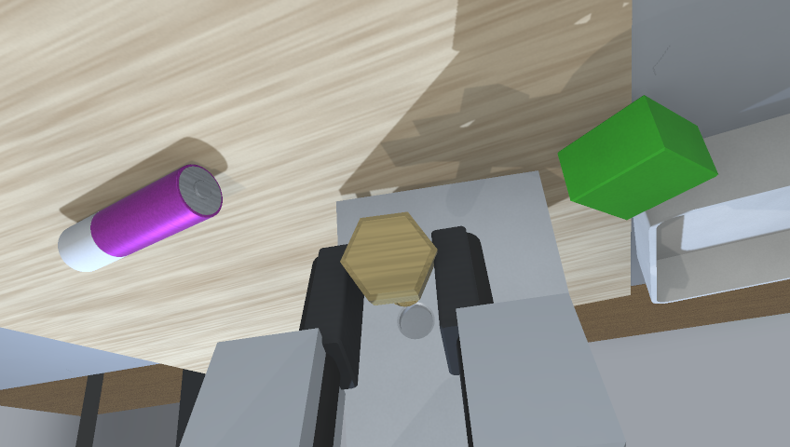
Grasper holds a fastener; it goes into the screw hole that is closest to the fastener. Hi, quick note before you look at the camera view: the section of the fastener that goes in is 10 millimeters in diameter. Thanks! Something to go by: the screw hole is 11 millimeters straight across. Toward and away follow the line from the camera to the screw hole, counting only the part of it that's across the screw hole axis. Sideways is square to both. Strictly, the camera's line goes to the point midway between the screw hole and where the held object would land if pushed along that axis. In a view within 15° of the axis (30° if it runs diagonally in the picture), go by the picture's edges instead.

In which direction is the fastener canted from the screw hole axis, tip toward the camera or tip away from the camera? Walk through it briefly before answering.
Tip at (405,289)
50 mm back along its center line: (388,255)
If it were straight, that would be at (370,201)
The difference has a component of 53.1 px toward the camera
At about 4.73 px/mm, that's 53.1 / 4.73 = 11.2 mm
Its back end leans asin(11.2 / 50) = 13° that way, so its tip points away from the camera
So: Away
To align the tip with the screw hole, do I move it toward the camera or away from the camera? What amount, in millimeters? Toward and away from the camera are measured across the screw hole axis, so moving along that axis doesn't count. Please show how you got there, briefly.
Tip at (405,289), screw hole at (415,320)
Gap along the axis ≈ 28.1 mm
Pushed straight in, it lands at (416,318)
Its miss has a component of 1.7 px away from the camera
Scale that way ≈ 3.0 px/mm
Offset = 1.7 / 3.0 = 0.6 mm
So: 0.6 mm toward
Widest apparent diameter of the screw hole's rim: 34 px
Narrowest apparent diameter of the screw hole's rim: 33 px
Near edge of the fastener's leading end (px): (411,305)
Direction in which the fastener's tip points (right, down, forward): [0.08, 0.23, 0.97]
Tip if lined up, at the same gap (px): (404,291)
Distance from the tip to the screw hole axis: 0.7 mm
